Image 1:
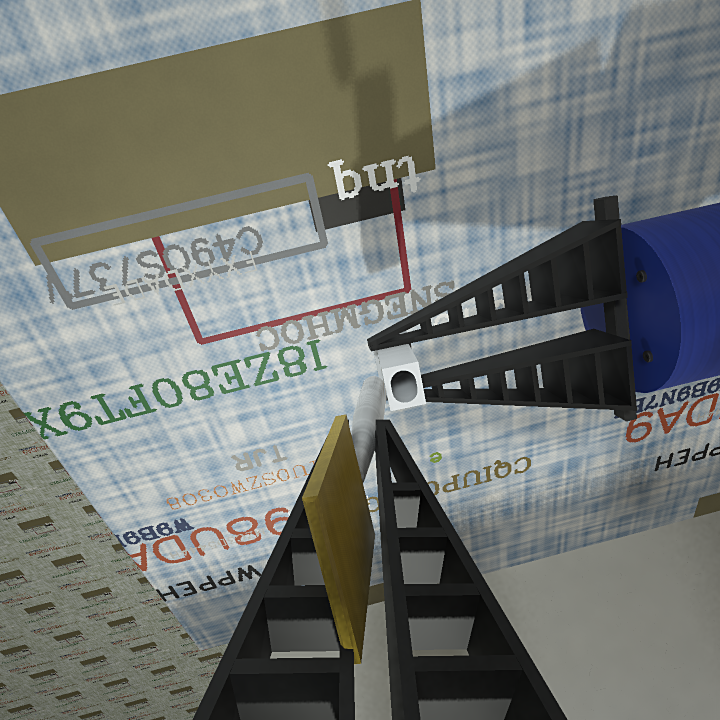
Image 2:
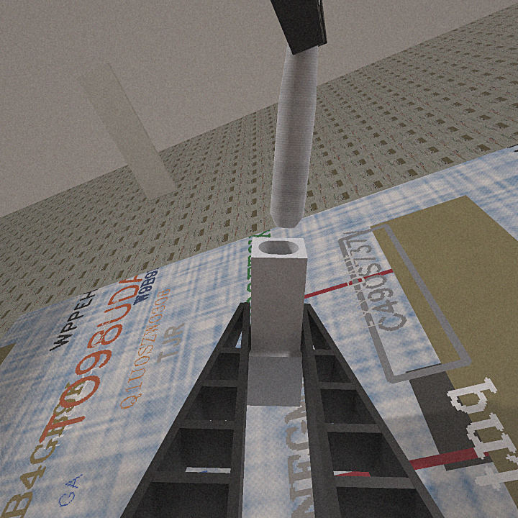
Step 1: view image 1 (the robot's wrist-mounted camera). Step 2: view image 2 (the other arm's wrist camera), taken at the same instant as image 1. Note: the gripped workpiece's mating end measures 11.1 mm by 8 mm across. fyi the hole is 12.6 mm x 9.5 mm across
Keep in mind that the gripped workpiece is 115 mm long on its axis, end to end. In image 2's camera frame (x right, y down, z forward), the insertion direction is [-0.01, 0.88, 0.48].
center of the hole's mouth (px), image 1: (404, 386)
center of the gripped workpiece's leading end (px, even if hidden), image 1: (375, 388)
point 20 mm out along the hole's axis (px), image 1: (410, 404)
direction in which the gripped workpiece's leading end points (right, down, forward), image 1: [0.10, -0.21, 0.97]
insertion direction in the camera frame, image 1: [-0.02, -0.24, 0.97]
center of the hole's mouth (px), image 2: (278, 247)
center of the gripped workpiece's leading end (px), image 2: (285, 225)
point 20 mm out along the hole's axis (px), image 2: (281, 185)
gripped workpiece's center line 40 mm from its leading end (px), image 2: (298, 95)
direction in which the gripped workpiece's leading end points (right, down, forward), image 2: [-0.06, 0.92, 0.39]
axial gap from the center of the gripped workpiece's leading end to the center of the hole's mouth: 3 mm
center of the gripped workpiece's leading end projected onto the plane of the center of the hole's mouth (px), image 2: (285, 233)
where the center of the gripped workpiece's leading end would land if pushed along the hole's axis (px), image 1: (374, 385)

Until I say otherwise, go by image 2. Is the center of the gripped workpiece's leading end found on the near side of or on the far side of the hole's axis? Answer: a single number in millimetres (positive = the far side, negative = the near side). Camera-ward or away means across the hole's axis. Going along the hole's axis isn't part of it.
+11

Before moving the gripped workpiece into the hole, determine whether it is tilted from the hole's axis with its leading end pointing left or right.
left

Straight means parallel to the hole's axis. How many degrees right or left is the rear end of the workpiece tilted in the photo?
2° right.

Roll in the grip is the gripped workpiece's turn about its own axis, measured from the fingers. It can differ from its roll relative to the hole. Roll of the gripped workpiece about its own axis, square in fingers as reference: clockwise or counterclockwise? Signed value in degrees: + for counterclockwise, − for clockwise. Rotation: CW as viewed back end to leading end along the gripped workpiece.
+13

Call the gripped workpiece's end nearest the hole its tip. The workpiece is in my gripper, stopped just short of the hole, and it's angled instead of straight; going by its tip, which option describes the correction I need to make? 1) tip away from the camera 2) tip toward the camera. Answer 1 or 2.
1

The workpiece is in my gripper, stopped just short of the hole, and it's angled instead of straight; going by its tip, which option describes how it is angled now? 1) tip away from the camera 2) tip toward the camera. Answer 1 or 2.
2

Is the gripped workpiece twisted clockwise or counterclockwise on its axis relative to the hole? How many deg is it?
counterclockwise, 1°

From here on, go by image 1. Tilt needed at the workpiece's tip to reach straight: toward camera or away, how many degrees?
Toward, 3°

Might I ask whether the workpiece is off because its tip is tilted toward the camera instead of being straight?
No
